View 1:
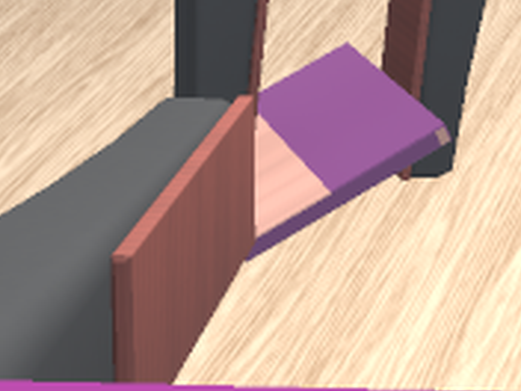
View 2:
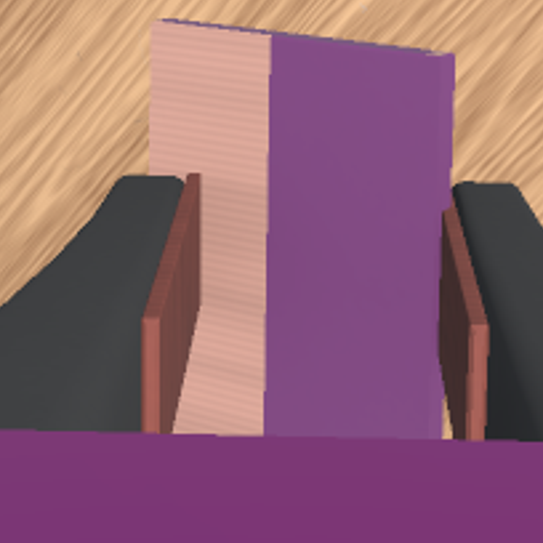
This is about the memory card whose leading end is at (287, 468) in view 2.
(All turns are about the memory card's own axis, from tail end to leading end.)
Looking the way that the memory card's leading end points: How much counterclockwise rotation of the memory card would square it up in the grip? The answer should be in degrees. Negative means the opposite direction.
+31.6
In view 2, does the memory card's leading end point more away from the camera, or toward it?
away
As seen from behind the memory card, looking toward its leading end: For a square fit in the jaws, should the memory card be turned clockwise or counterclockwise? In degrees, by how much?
counterclockwise, 31.6 degrees
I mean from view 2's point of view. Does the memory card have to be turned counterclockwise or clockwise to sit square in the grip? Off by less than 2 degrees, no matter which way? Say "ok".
counterclockwise
